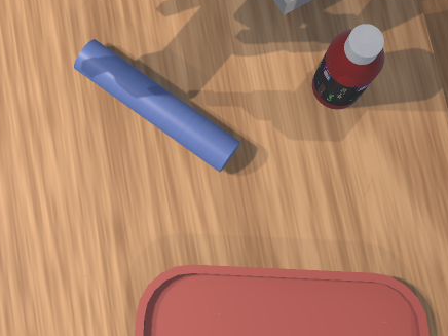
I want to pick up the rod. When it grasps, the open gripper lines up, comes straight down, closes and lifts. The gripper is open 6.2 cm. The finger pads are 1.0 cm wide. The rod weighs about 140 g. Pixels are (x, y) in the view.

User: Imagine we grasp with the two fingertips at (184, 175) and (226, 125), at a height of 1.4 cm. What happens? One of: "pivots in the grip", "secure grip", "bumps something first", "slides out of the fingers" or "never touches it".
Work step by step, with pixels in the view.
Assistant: Way in: clear.
The fingers overlap it by 2.0 cm from their tips.
Width at the pads: 3.4 cm
Once gripped, the pads press on it head-on.
Weight: about 140 g
Center of mass: (156, 104), 6.3 cm horizontally from the middle of where it's gripped
The pads can hold that.
Answer: secure grip
